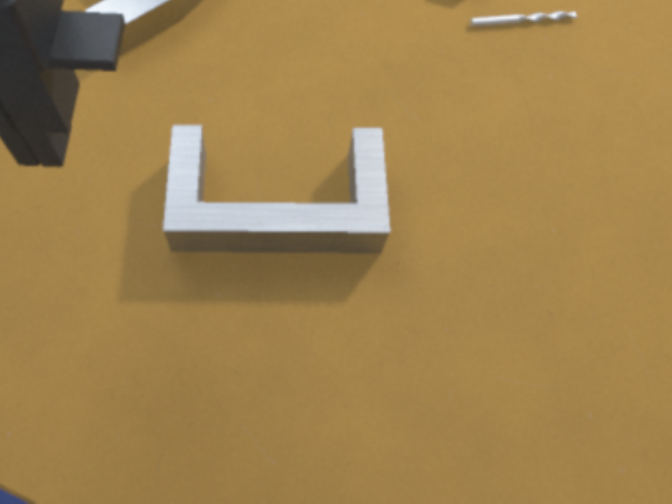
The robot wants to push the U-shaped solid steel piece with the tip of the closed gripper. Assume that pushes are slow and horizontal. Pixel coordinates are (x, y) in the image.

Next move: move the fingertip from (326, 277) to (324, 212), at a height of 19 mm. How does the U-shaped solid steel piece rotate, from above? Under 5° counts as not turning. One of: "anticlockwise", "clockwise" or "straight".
anticlockwise
